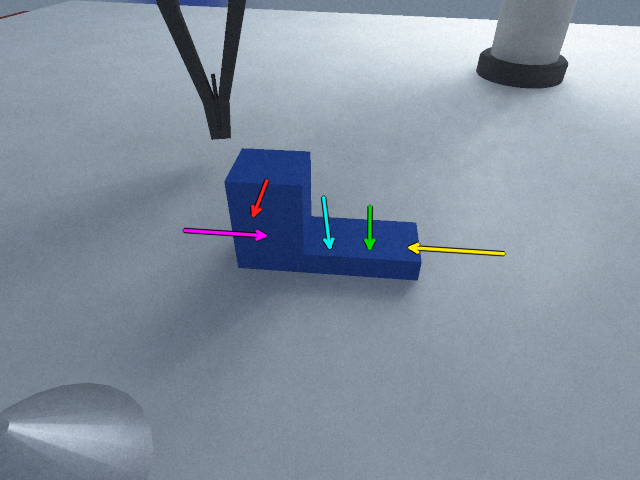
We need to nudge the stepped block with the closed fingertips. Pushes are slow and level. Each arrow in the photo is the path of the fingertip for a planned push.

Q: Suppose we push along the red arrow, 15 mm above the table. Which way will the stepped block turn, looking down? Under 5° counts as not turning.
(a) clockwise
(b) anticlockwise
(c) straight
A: b
